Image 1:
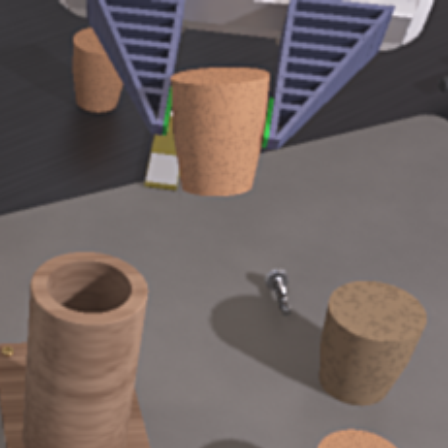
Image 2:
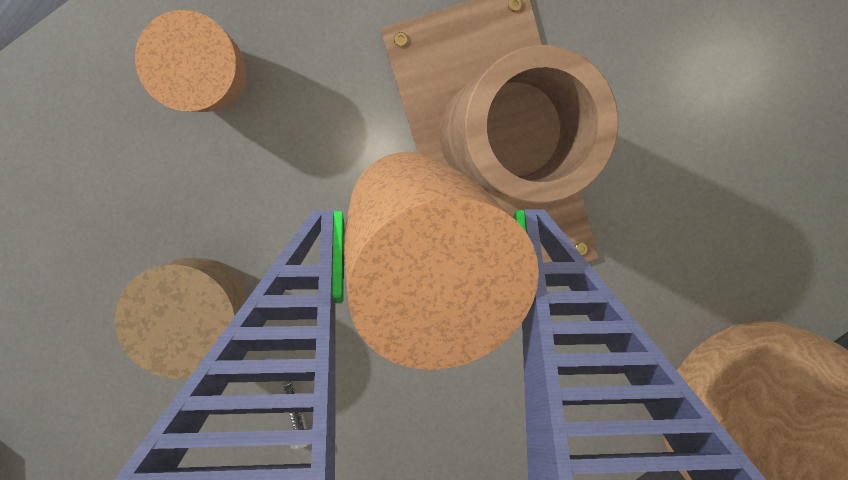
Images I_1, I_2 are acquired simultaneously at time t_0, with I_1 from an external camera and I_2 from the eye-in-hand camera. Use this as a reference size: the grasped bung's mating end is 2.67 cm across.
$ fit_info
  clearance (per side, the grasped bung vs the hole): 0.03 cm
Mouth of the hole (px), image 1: (89, 286)
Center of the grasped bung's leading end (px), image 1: (216, 187)
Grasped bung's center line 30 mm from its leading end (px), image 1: (219, 85)
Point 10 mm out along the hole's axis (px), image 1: (91, 260)
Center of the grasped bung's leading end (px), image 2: (405, 204)
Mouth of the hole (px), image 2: (542, 125)
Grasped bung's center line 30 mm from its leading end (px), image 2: (441, 280)
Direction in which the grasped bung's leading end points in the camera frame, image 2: [-0.21, -0.43, 0.88]
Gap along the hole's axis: 31.6 mm
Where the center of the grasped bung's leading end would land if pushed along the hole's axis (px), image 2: (400, 193)
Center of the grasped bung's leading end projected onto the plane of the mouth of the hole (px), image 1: (201, 271)
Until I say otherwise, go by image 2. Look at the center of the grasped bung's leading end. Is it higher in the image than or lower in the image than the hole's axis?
Lower
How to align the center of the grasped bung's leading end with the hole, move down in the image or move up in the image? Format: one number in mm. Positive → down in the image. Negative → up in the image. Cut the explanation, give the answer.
-16.3
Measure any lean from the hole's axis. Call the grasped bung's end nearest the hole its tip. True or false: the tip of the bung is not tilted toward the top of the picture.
False
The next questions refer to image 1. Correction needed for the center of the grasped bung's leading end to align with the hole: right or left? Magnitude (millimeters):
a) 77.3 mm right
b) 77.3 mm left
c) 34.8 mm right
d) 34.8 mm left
d
